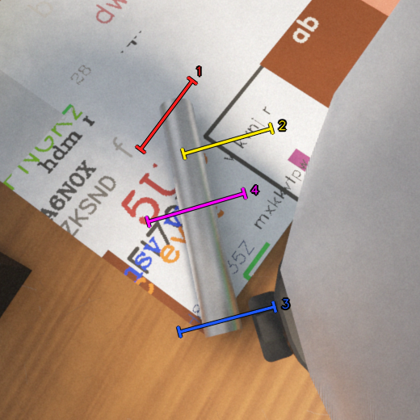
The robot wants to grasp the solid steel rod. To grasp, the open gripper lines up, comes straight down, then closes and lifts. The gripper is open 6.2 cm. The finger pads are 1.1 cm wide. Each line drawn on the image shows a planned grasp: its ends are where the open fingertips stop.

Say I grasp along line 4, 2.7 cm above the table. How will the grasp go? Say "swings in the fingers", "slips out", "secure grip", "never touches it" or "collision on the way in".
never touches it
